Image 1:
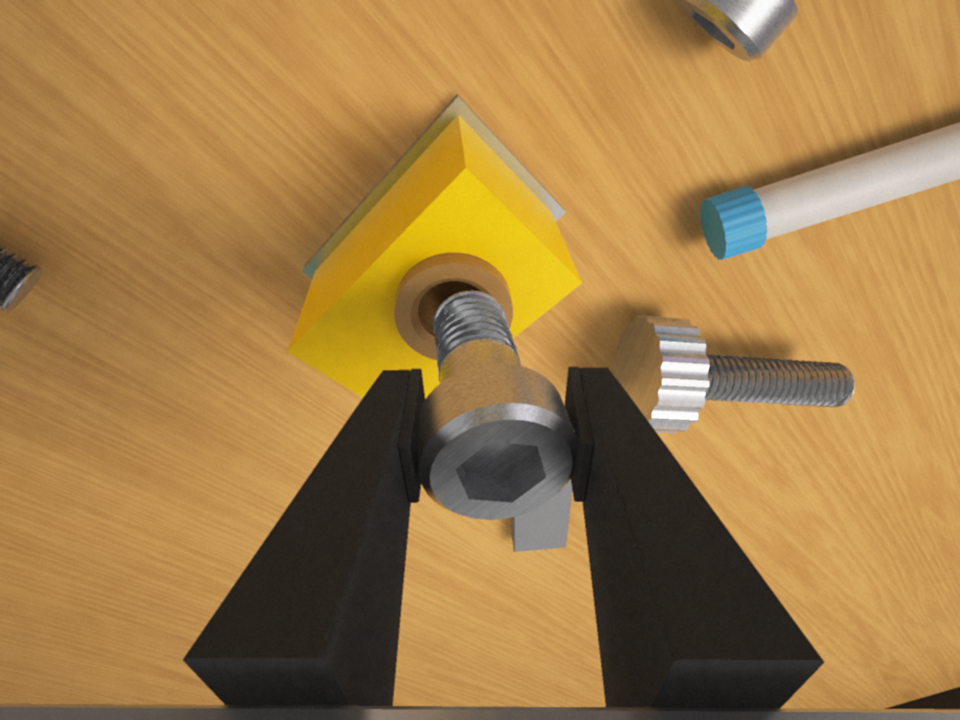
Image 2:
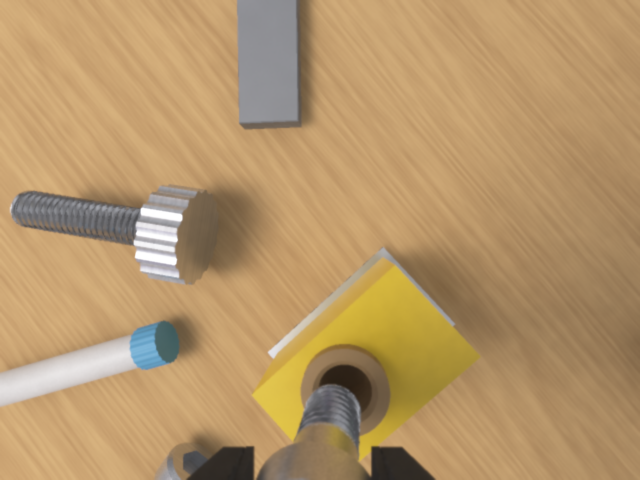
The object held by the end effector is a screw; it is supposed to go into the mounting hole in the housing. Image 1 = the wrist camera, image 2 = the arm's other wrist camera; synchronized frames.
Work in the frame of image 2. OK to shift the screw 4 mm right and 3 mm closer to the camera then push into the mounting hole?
Not yet. Tilt the screw's tail end 3° right and 3° closer to the camera, pivoting on its leading end. Then make that move, and slide it straight in.
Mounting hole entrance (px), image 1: (454, 316)
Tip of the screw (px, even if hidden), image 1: (469, 321)
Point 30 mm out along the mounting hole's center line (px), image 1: (458, 385)
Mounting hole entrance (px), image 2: (344, 393)
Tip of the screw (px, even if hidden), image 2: (333, 409)
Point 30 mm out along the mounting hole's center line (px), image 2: (343, 440)
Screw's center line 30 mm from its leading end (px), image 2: (321, 469)
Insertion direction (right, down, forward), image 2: [0.08, -0.01, 1.00]
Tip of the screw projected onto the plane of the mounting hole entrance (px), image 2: (334, 400)
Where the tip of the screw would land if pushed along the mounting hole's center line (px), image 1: (467, 307)
